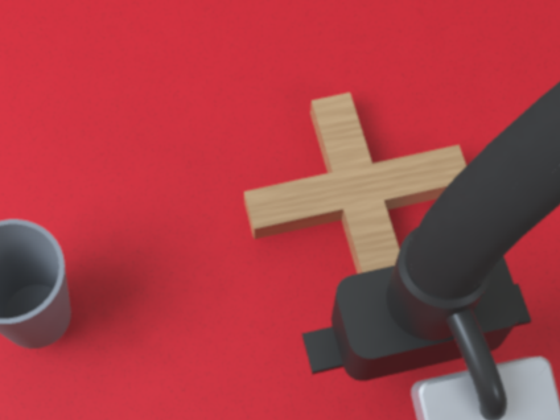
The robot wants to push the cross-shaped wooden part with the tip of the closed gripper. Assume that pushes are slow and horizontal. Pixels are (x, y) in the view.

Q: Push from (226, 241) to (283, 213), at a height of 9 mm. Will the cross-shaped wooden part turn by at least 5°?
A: No
